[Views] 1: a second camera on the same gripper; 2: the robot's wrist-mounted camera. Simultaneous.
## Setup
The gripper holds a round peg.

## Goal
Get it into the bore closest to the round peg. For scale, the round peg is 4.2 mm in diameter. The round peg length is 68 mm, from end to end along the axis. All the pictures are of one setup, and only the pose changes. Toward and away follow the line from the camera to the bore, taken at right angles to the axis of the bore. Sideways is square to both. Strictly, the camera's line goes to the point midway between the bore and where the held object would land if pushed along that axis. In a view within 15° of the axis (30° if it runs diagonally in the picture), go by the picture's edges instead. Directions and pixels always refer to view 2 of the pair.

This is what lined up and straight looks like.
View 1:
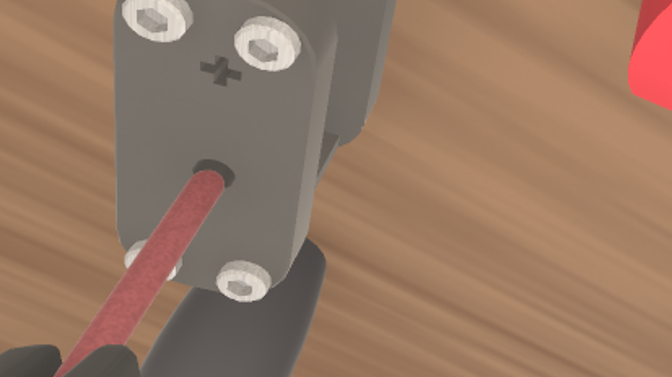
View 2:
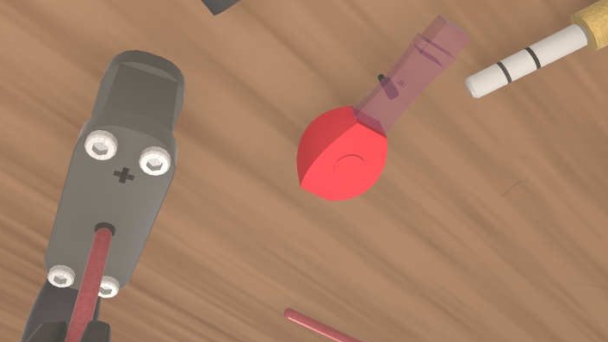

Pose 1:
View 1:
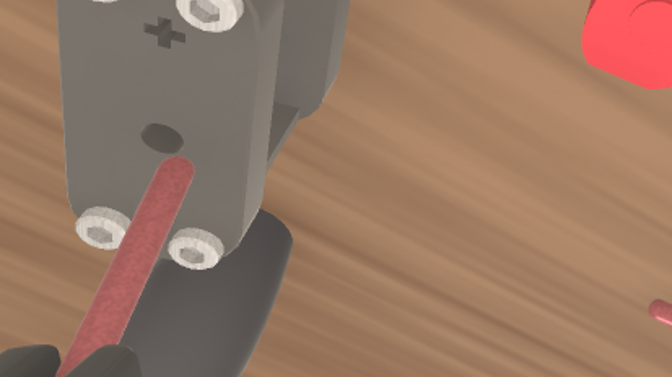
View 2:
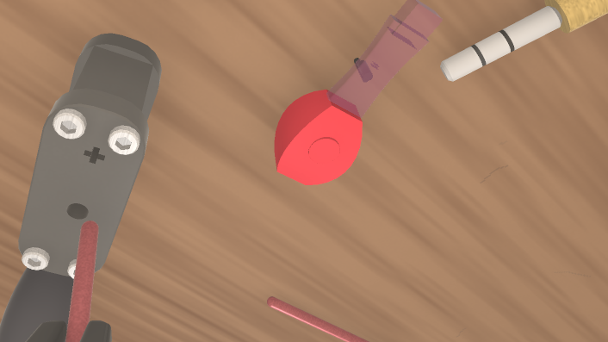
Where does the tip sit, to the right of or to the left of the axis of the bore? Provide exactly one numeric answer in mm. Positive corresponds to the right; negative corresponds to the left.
3.8
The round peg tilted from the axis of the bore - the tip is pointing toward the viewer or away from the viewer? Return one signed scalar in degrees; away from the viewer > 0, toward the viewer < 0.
-3

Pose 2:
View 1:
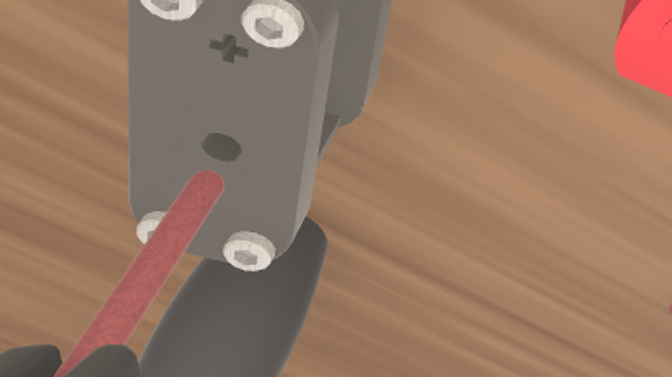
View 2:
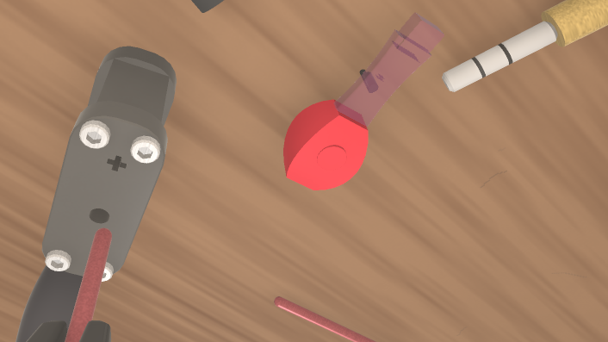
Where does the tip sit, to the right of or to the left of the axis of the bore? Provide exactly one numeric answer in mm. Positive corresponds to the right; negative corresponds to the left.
2.3
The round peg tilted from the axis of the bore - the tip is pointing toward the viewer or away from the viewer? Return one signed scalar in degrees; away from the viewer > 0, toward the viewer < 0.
0

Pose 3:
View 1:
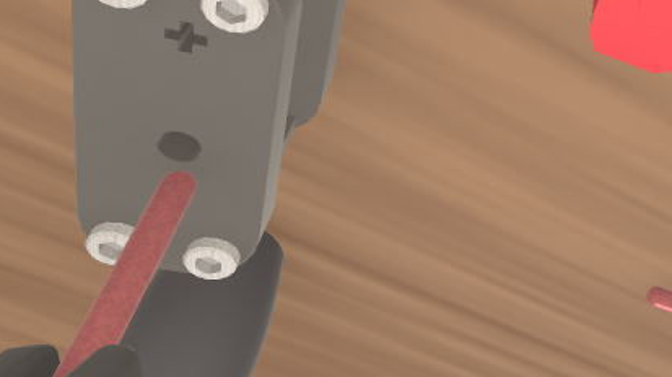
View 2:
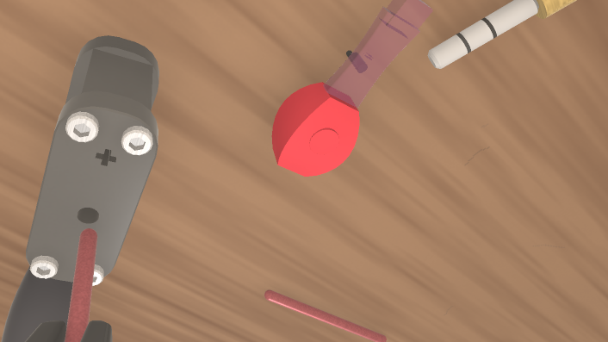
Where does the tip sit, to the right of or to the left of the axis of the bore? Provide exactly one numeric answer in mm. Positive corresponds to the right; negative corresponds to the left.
0.9

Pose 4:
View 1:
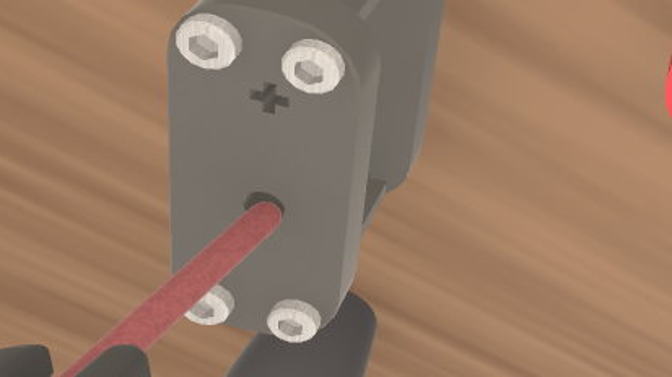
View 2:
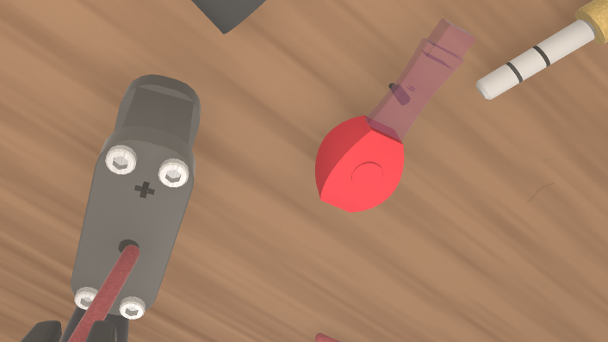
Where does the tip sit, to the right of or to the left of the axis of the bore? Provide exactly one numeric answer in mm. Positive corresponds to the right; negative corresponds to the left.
1.4
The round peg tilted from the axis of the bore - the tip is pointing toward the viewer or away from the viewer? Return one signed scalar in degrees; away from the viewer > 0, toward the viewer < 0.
2

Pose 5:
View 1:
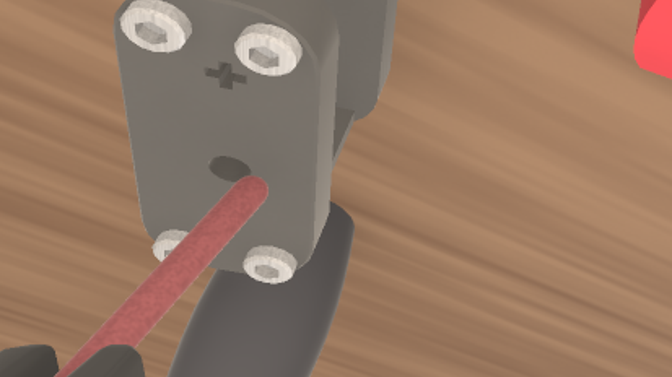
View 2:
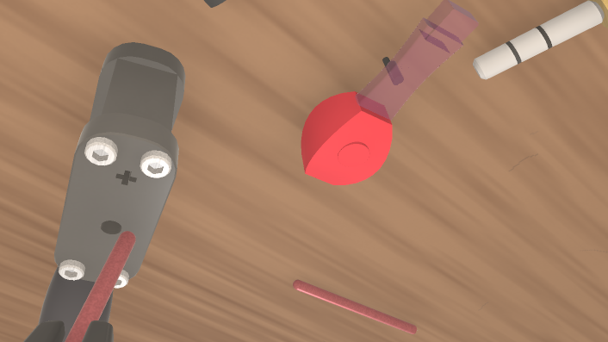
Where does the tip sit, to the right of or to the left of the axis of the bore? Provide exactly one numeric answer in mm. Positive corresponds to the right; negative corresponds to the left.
4.8
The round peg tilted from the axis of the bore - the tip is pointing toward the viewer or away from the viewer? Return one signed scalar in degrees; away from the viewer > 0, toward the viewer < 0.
4
